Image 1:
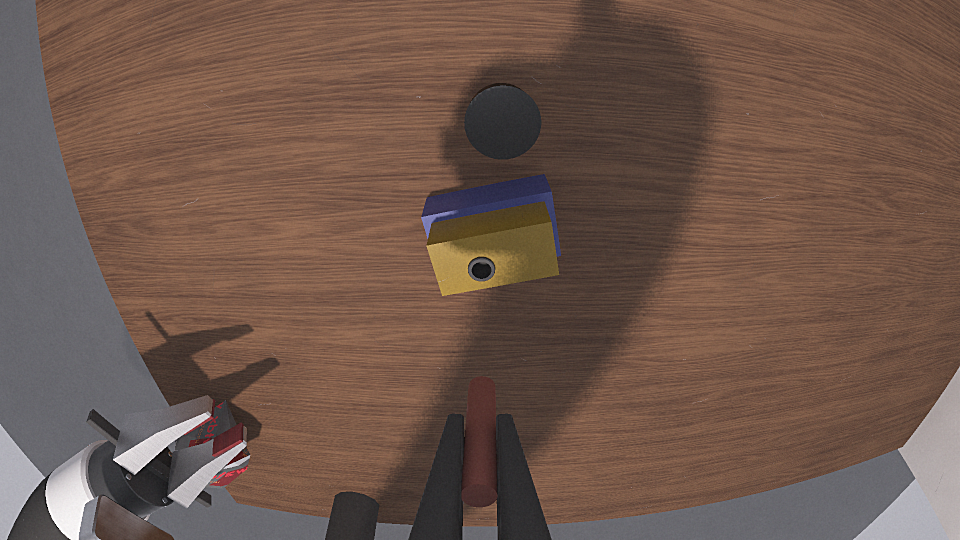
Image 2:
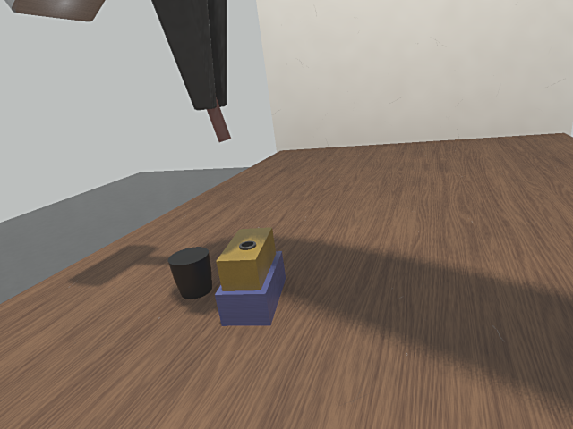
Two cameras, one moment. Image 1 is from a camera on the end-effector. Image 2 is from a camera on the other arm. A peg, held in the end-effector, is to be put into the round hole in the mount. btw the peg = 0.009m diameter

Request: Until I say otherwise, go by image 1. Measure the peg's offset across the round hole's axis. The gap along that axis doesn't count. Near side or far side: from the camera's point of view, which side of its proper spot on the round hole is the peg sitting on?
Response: Near side

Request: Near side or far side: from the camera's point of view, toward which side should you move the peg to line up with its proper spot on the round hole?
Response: Far side
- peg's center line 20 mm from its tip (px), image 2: [214, 112]
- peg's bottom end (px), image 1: [481, 387]
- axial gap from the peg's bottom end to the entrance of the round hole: 79.3 mm

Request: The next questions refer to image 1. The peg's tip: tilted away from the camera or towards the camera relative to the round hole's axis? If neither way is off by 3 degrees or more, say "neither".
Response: away
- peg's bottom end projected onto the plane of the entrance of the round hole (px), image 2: [243, 244]
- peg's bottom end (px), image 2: [225, 140]
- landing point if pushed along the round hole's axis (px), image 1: [481, 265]
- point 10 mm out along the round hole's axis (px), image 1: [481, 281]

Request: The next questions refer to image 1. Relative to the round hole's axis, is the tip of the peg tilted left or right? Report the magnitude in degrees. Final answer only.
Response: right, 1.0 degrees
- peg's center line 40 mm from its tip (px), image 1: [479, 473]
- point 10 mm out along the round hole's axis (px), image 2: [245, 232]
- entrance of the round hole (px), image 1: [481, 270]
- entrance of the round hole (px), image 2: [247, 244]
